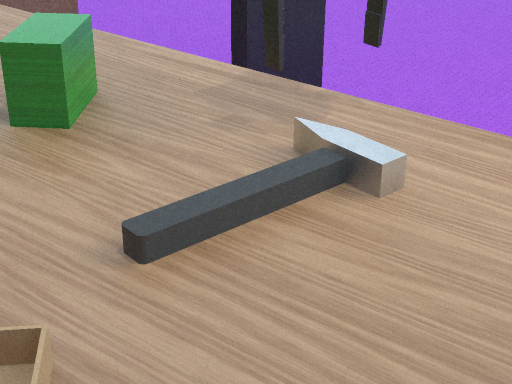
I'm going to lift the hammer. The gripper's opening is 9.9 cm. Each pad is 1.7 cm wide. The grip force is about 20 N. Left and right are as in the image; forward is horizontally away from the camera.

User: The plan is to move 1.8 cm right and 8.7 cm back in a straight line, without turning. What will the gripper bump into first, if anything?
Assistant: Nothing
